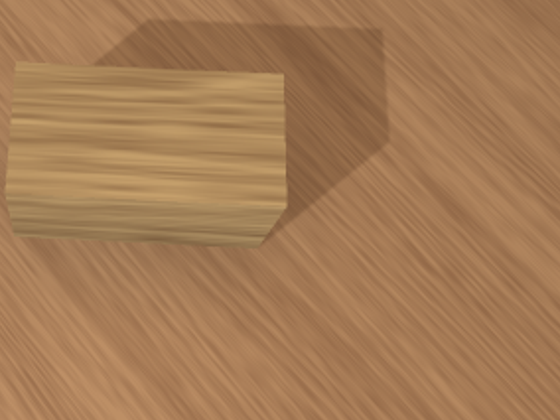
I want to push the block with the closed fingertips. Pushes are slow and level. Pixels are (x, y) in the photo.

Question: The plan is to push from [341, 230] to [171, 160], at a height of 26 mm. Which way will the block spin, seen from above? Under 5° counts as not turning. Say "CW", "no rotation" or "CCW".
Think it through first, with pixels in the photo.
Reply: In the photo, it goes mostly left.
The center of mass is at [142, 159]. Projected to the push's height, it's at [143, 150].
The push's line passes through the center of mass.
Pushing left, through the center of mass, slides it with almost no turn.
Answer: no rotation
